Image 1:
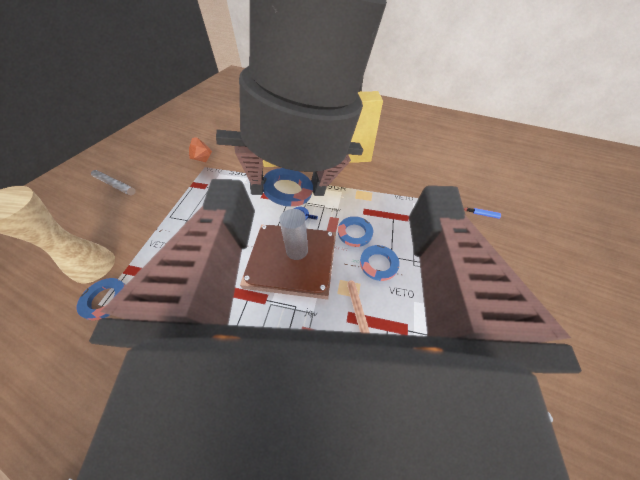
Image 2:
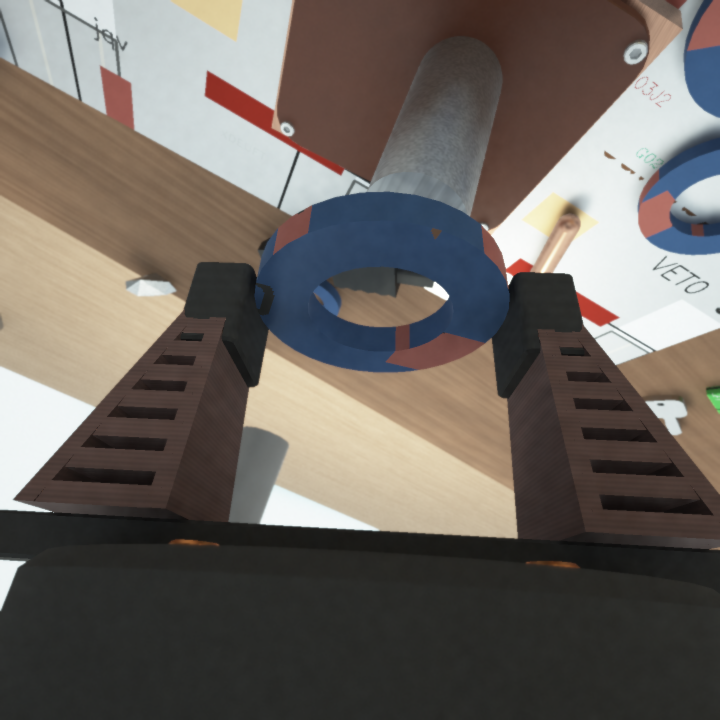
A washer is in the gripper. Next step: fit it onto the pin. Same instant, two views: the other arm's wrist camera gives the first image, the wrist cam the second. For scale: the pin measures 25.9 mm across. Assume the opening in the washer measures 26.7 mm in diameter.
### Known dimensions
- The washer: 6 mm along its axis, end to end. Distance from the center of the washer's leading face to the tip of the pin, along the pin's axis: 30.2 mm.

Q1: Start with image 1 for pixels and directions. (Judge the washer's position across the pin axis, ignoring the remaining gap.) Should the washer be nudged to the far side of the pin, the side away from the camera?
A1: No
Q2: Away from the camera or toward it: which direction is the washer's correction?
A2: Toward the camera.
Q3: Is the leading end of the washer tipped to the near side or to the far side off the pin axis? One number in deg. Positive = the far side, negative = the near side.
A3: -1
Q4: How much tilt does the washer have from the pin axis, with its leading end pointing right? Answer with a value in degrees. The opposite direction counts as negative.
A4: -13
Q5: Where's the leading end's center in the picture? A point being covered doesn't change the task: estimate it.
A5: [287, 189]
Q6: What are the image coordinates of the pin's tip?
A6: [292, 218]
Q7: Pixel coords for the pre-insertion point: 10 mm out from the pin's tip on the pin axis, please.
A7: [291, 211]
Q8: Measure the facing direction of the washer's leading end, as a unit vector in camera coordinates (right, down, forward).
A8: [-0.22, 0.63, 0.75]
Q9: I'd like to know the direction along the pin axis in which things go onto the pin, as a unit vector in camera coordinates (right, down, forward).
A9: [0.00, 0.60, 0.80]
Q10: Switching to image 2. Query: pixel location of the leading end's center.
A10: [380, 288]
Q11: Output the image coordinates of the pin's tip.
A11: [413, 218]
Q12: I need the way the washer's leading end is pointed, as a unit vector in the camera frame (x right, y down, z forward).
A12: [0.06, -0.87, 0.49]
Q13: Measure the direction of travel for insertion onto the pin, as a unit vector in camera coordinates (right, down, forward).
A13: [0.29, -0.84, 0.46]
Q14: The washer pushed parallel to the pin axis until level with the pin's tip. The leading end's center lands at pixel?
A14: [416, 184]
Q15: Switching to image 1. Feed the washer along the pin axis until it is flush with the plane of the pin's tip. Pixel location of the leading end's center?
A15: [290, 211]
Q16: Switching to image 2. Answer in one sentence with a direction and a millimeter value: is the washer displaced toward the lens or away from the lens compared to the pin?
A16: It is displaced 10 mm toward the lens.
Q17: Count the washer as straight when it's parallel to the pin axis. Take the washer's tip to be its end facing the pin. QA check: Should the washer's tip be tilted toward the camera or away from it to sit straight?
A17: The tip should be tilted 3° toward the camera.
